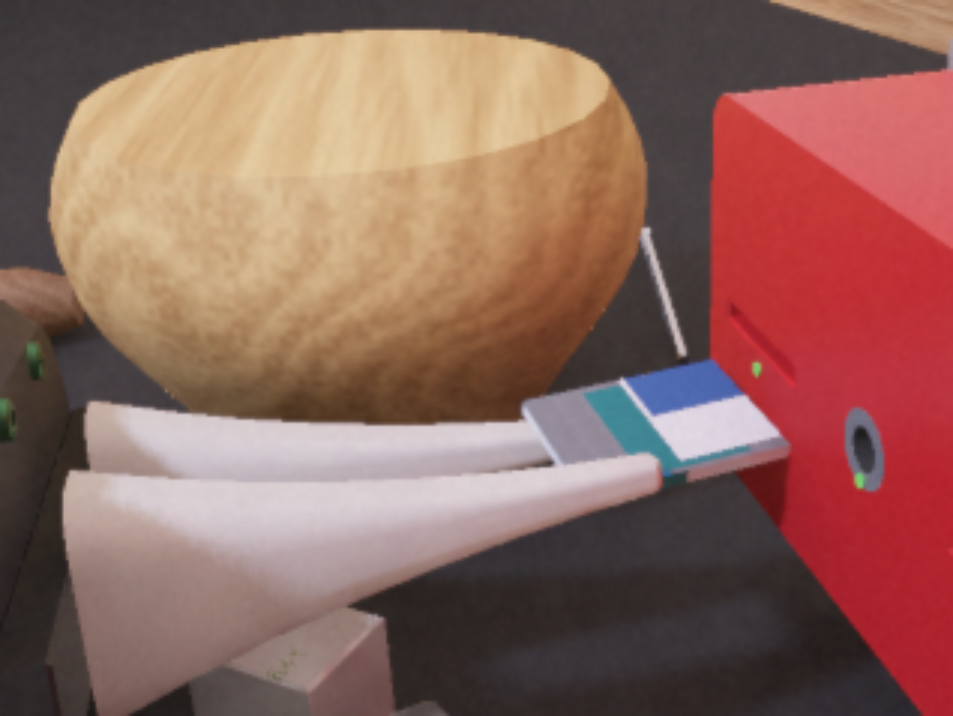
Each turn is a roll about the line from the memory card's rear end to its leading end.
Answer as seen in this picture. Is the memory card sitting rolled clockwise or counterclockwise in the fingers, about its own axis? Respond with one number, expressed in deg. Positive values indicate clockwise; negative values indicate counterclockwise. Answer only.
20.9
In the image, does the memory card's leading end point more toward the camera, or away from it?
Away
